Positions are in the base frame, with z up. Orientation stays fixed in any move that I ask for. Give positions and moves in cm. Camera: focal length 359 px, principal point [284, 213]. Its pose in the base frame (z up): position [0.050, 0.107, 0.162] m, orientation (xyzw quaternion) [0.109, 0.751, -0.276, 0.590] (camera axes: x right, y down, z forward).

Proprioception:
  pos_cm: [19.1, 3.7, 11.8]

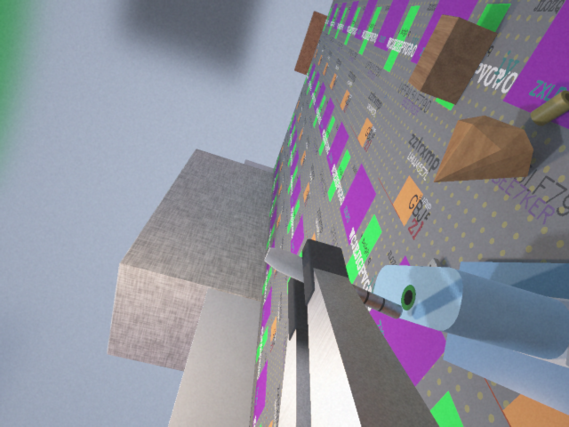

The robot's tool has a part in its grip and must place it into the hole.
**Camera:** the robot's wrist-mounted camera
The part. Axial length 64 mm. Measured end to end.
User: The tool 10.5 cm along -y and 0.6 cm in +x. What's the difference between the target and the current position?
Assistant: [0.6, -10.5, 0.0]
